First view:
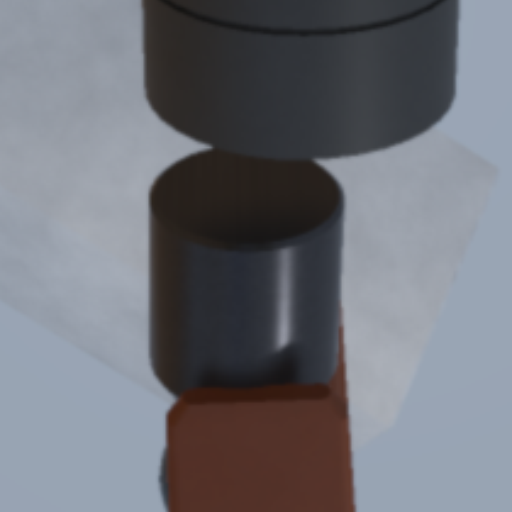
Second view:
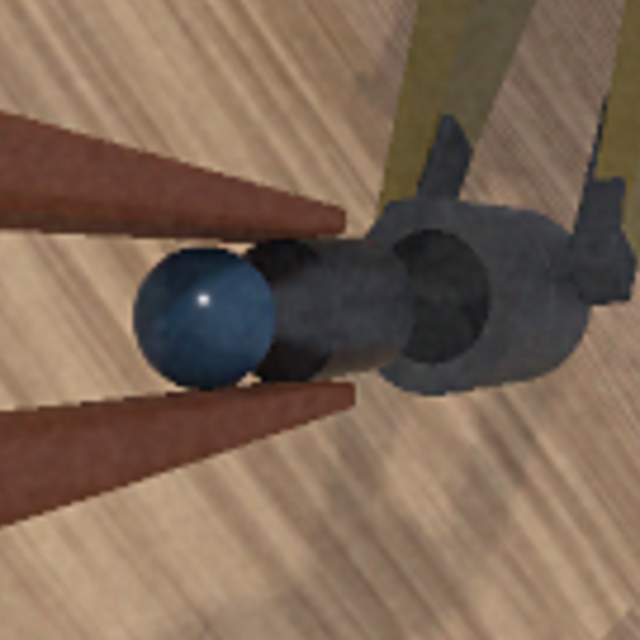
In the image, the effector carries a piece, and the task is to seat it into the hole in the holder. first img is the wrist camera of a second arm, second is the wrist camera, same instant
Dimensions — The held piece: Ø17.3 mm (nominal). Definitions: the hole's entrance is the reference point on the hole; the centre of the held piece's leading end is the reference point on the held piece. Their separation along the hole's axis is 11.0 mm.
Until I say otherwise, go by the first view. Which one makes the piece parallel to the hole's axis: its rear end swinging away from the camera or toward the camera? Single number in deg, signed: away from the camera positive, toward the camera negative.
-2

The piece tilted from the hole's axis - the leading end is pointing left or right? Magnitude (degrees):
right, 1°

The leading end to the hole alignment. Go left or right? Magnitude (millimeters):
right, 5 mm

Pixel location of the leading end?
(247, 192)

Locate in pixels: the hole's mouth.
(300, 83)

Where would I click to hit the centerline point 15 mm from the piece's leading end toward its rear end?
(244, 332)

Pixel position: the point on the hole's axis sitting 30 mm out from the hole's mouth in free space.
(297, 375)

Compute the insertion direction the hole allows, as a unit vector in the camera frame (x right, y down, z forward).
[0.01, -0.90, -0.43]

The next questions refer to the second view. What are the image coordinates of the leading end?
(358, 304)

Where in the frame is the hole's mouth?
(430, 297)

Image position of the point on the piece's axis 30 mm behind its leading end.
(212, 317)

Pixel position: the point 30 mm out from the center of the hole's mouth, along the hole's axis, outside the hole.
(306, 299)

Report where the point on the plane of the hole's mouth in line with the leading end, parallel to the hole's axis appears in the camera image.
(400, 303)

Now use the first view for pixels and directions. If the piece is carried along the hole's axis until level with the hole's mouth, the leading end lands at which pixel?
(246, 80)
